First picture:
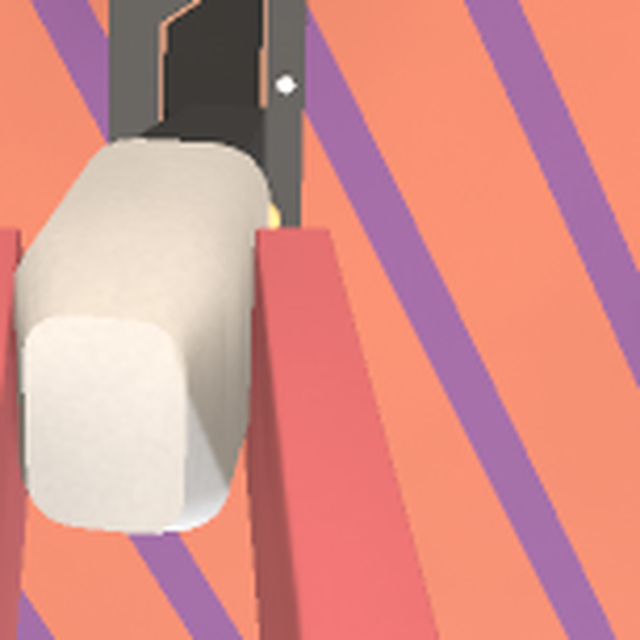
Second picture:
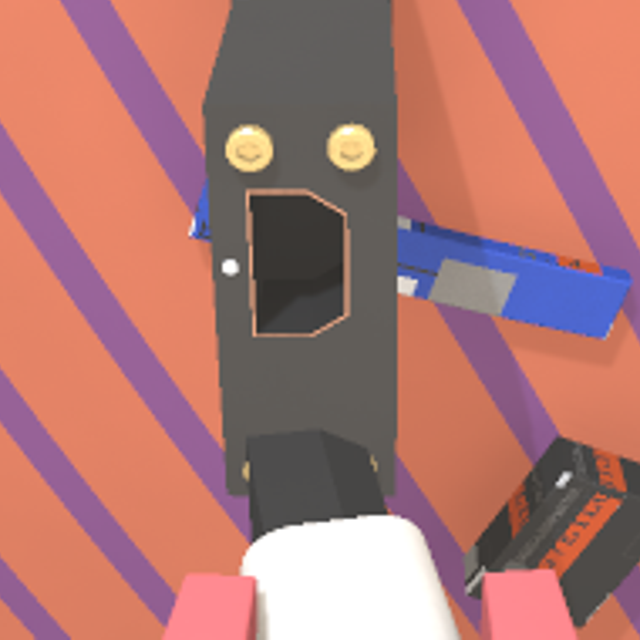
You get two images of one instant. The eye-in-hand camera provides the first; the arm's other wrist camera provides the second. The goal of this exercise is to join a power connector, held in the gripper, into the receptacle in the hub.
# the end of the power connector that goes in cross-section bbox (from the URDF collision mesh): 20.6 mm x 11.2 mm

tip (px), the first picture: [202, 211]
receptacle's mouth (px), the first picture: [212, 84]
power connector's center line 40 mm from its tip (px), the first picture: [110, 415]
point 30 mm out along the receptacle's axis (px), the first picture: [226, 172]
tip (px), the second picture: [308, 509]
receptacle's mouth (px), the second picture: [298, 266]
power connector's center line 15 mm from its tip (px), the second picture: [334, 616]
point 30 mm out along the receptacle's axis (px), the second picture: [285, 406]
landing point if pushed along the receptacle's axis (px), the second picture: [323, 277]
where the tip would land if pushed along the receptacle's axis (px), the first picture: [187, 70]

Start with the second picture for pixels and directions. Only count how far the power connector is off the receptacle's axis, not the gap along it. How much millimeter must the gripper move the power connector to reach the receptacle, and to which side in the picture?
3.1 mm to the left

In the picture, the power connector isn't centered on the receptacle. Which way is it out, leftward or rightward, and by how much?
Rightward, 3.1 mm

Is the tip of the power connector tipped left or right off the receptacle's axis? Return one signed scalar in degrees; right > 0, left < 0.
-11.2

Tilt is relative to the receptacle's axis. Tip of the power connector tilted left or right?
Left

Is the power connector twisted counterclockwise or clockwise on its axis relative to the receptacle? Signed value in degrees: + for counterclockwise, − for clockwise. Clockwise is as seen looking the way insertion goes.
0.0

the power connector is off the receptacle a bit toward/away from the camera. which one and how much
away, 1.5 mm

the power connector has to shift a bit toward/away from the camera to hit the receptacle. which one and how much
toward, 1.5 mm
